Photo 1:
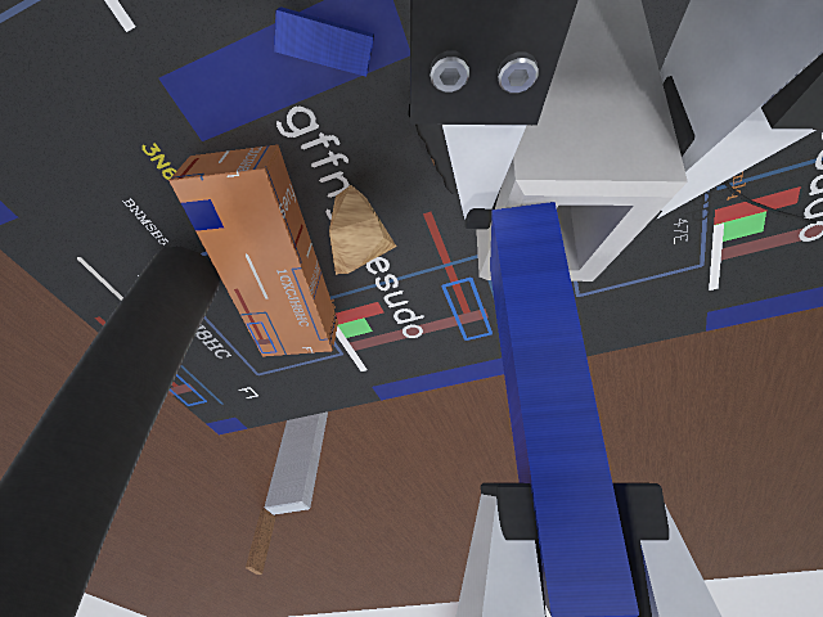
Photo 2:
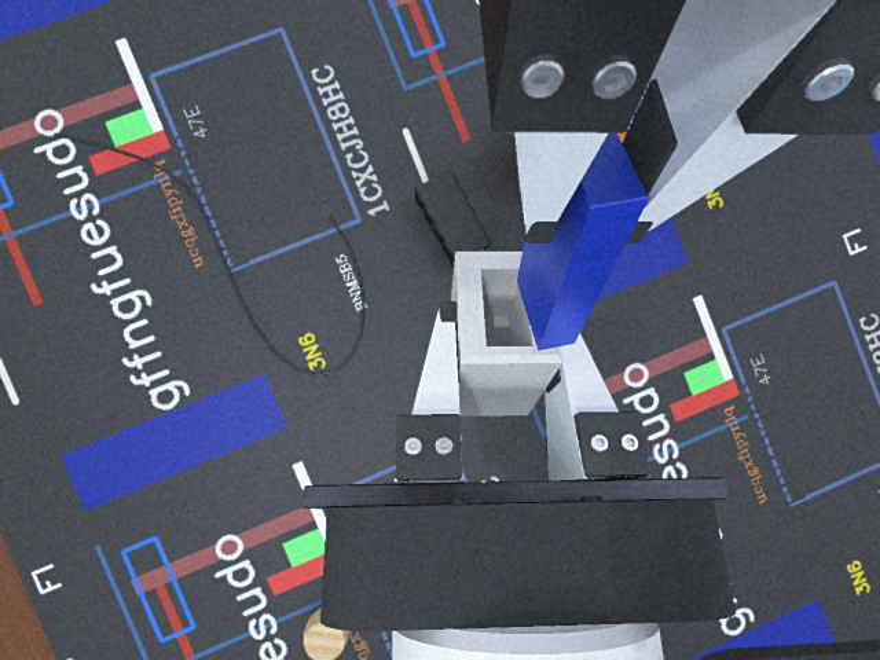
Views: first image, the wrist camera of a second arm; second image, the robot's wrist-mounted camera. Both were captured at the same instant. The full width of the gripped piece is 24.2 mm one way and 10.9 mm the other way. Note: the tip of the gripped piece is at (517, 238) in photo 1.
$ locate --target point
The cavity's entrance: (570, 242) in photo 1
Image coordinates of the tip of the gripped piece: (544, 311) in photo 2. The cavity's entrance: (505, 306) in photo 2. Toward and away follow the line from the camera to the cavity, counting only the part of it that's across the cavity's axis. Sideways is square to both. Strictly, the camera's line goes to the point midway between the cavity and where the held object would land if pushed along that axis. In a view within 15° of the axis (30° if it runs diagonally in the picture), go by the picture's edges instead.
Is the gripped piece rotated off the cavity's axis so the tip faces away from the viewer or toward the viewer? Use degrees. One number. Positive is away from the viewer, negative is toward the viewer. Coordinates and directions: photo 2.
1.5
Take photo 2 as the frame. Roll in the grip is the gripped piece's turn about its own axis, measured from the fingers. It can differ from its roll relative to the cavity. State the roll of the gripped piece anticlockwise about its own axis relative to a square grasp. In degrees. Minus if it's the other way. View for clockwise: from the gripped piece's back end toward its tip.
9.3
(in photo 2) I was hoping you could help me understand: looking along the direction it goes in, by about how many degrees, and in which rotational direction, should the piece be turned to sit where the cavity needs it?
9.3° clockwise
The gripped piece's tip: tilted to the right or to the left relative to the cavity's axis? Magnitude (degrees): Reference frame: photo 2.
right, 3.3 deg
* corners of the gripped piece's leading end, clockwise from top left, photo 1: (491, 208), (554, 200), (538, 261), (489, 267)
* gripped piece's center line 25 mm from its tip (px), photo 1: (538, 359)
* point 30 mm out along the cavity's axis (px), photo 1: (590, 387)
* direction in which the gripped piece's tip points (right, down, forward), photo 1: [-0.06, -0.93, 0.35]
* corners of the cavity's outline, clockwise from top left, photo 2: (480, 268), (523, 268), (532, 346), (486, 346)
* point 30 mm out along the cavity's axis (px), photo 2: (523, 246)
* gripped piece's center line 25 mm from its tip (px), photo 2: (560, 264)
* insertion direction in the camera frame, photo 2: [-0.03, 0.45, 0.89]
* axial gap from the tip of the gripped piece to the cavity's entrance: 0.5 mm
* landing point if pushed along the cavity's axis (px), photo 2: (544, 312)
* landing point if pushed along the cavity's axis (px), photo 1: (517, 235)
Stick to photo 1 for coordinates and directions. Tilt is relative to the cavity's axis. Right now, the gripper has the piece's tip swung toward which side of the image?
Left
